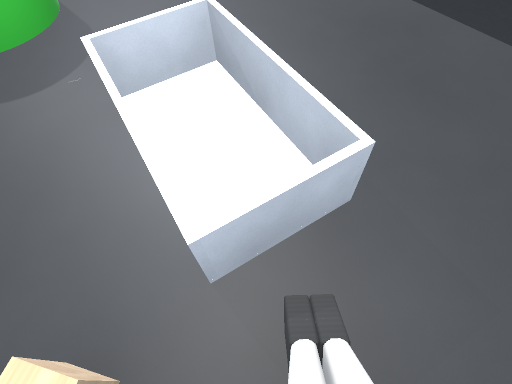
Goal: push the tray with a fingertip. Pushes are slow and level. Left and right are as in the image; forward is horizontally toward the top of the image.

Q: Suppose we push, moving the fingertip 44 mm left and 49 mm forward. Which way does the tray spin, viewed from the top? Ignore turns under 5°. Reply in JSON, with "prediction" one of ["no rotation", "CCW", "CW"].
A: {"prediction": "CW"}

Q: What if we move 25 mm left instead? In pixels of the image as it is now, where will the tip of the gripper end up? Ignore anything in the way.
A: (241, 314)

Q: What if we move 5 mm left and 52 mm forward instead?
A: (286, 197)

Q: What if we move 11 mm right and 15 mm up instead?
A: (344, 304)
